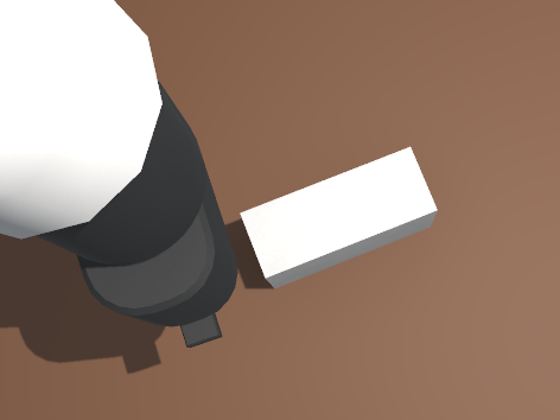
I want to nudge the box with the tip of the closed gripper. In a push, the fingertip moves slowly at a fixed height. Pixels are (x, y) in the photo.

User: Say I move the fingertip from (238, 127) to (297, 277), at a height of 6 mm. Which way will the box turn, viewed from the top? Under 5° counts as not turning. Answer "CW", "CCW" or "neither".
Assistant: CCW
